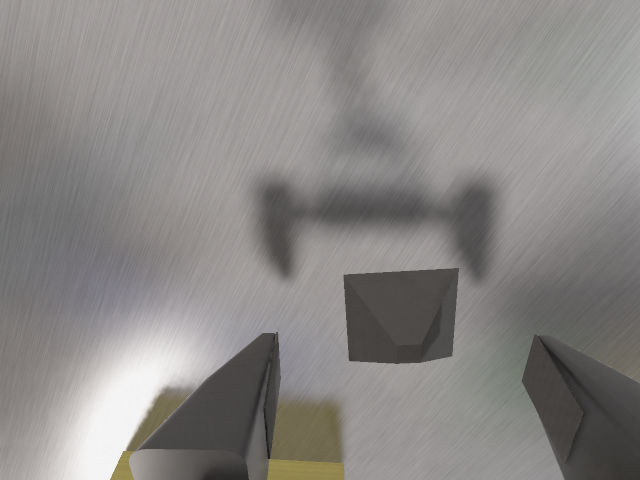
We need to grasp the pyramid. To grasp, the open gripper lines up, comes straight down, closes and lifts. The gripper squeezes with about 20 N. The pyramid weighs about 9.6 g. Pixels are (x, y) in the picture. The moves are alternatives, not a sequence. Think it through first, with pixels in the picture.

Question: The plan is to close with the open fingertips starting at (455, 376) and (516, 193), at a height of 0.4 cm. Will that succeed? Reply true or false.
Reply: Way in: clear.
The fingers overlap it by 0.3 cm from their tips.
They meet a corner or a slope.
That's too steep for friction to hold.
Answer: false

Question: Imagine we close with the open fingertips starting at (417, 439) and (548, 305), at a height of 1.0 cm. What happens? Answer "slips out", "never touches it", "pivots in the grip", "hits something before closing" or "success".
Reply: Way in: clear.
Between the pads: nothing. They close 0.8 cm short of it.
Answer: never touches it
